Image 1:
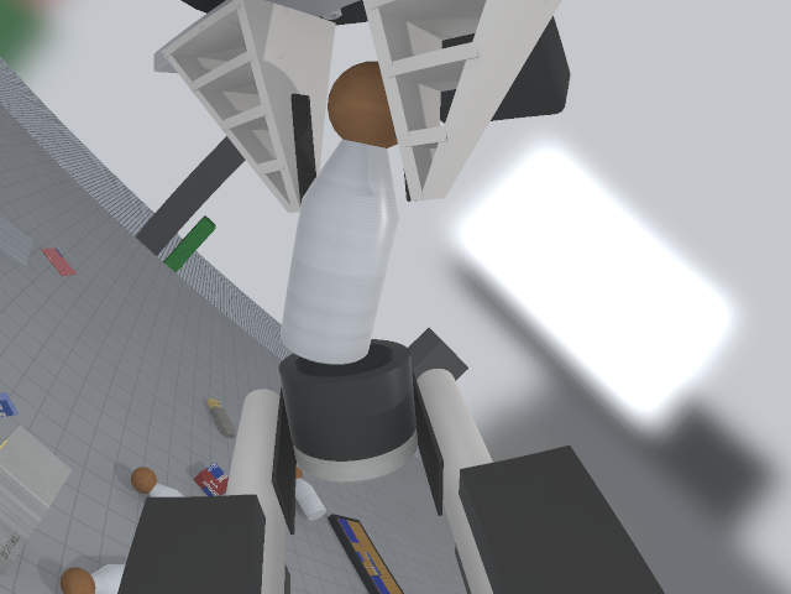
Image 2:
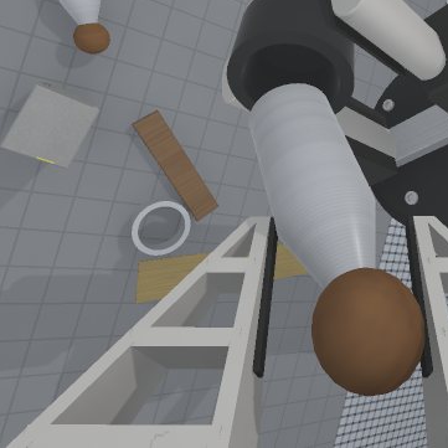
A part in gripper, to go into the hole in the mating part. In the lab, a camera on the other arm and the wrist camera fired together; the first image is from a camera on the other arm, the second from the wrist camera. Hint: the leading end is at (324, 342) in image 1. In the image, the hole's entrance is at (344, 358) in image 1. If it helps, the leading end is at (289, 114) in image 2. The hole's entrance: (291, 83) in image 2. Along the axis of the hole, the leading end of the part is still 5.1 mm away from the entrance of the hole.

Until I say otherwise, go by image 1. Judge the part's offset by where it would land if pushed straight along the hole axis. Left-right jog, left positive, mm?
-4 mm
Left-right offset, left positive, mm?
4 mm
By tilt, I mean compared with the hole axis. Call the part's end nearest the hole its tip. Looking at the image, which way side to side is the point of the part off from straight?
Left
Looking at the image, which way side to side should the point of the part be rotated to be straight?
Right
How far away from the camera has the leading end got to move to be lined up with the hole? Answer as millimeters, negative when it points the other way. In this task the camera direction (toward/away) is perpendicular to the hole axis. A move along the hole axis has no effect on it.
4
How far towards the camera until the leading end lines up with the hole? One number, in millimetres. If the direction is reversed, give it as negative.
-4
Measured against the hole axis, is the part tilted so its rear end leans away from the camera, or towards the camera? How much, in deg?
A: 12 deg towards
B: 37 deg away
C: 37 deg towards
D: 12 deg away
A
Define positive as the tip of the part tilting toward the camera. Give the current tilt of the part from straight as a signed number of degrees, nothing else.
-12
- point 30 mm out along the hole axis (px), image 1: (328, 221)
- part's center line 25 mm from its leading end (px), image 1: (346, 226)
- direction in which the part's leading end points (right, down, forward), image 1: [-0.22, 0.92, 0.33]
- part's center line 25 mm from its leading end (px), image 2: (321, 201)
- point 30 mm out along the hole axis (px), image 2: (275, 196)
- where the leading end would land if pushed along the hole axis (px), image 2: (291, 98)
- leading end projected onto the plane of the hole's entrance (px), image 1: (327, 365)
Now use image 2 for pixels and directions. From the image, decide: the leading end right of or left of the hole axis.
right
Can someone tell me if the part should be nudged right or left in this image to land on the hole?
It should be nudged left.
